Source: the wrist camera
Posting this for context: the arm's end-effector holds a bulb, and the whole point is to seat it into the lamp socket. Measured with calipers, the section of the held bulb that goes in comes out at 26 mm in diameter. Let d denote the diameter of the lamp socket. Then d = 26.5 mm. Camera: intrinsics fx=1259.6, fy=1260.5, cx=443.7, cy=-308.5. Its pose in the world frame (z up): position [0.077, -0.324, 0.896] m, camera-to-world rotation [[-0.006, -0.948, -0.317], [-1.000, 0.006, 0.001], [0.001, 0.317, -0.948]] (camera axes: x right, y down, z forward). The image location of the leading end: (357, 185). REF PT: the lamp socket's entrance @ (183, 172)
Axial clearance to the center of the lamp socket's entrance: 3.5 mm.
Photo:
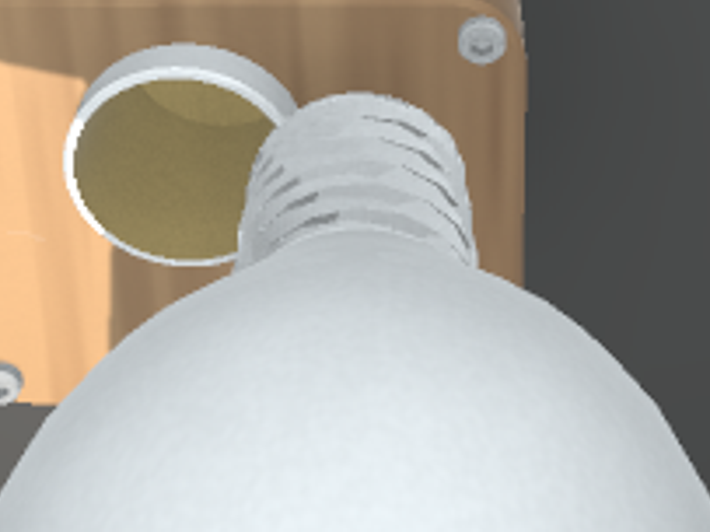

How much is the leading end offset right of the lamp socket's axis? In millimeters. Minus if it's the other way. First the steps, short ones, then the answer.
Leading end at (357, 185), lamp socket at (183, 172)
Gap along the axis ≈ 3.5 mm
Pushed straight in, it lands at (358, 165)
Its miss has a component of 171.5 px right
Scale that way ≈ 8.35 px/mm
Offset = 171.5 / 8.35 = 20.5 mm
Answer: 20.5
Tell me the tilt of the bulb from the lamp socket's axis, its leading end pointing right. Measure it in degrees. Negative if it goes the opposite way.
-2
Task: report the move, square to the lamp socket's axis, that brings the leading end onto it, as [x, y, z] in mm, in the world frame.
[-0.8, 21.1, 0.0]
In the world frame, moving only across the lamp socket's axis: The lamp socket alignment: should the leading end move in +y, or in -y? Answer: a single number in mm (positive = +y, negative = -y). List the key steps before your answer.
Move right ≈ -20.5 mm, along [-0.20, -0.98, 0.00]
Move away from the camera ≈ 5.1 mm, along [-0.98, 0.20, 0.00]
y: -20.5 × -0.98 + 5.1 × 0.2 = 21.1 mm
Answer: 21.1
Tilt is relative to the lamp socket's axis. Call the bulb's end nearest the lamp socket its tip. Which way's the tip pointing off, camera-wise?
Away from the camera.
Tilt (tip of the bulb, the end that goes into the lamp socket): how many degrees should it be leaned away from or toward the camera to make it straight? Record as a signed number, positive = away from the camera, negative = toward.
-6°
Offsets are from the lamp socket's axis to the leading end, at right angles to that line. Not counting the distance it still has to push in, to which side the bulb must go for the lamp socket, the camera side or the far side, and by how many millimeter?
To the far side, 5.1 mm.
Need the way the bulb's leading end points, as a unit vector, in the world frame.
[-0.10, 0.06, -0.99]
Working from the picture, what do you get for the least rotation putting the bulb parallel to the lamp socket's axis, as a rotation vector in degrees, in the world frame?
[-4, -6, 0]
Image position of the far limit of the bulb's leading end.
(339, 272)
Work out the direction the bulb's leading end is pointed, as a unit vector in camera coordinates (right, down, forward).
[-0.06, -0.22, 0.97]
